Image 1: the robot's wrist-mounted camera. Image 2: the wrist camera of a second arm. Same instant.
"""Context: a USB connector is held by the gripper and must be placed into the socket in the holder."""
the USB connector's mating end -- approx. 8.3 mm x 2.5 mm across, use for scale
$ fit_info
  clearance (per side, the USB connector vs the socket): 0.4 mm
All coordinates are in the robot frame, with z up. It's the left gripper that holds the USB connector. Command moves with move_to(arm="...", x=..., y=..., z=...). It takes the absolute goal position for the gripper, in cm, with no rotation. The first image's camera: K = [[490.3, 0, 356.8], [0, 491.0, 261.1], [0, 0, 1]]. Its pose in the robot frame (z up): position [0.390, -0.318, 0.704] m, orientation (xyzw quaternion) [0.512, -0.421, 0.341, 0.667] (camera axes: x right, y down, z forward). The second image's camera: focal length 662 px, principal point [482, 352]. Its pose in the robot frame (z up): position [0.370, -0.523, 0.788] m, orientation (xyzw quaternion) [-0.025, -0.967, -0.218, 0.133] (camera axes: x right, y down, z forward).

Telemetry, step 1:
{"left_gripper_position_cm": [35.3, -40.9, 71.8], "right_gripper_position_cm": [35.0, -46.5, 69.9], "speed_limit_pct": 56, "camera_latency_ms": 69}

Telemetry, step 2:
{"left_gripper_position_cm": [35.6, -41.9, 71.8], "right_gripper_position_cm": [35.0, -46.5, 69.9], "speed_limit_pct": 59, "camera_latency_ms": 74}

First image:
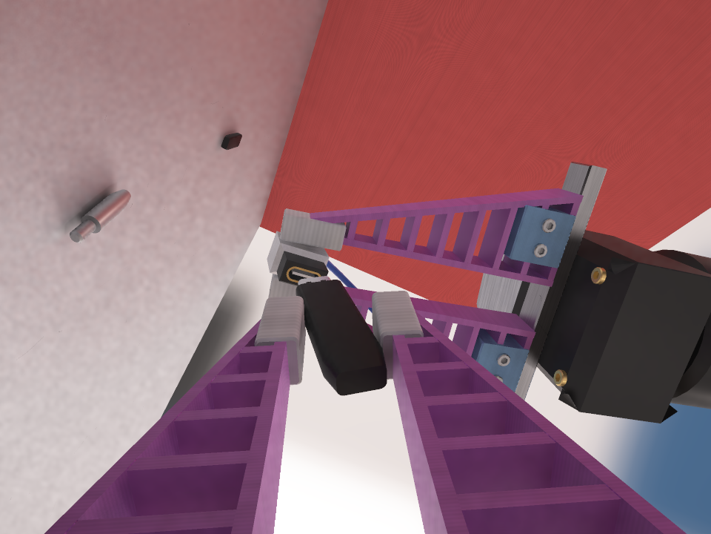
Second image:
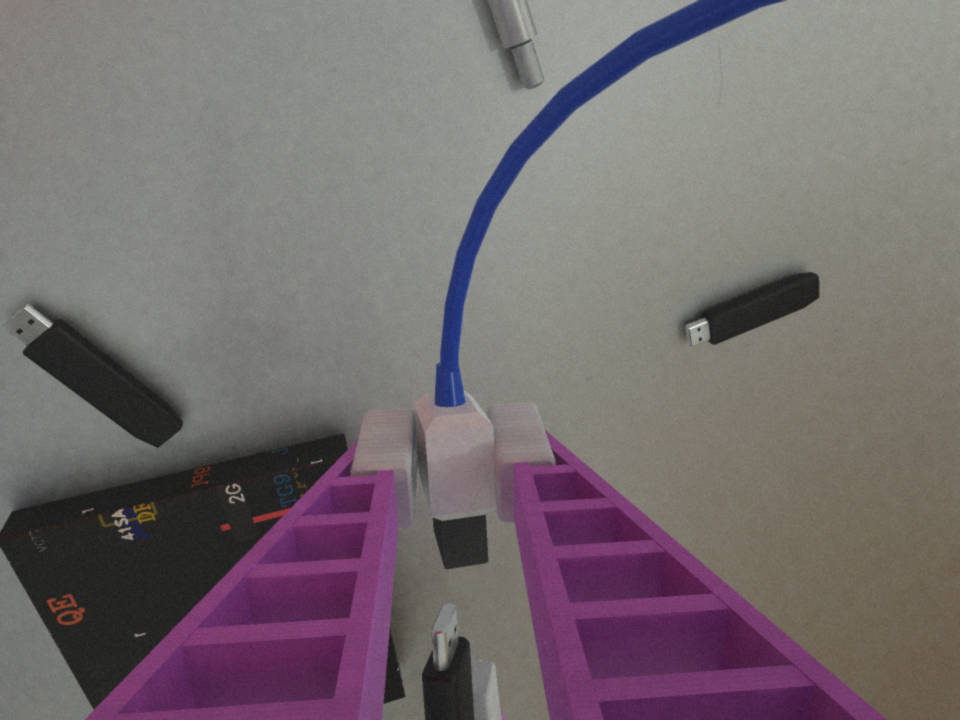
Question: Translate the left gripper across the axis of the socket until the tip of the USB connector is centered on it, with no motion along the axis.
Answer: move_to(arm="left", x=35.3, y=-41.9, z=71.8)
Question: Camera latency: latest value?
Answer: 74 ms
